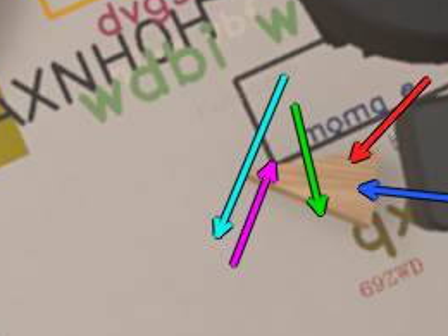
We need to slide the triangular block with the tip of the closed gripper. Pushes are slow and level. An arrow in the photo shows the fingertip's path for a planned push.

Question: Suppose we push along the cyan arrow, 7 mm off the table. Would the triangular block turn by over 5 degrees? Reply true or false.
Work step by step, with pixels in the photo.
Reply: The push goes from (284, 77) to (217, 235).
In the photo, it goes mostly down.
The center of mass is at (329, 184).
The push's line passes left of the center of mass.
Pushing down, left of the center of mass, turns it counterclockwise.
Answer: true
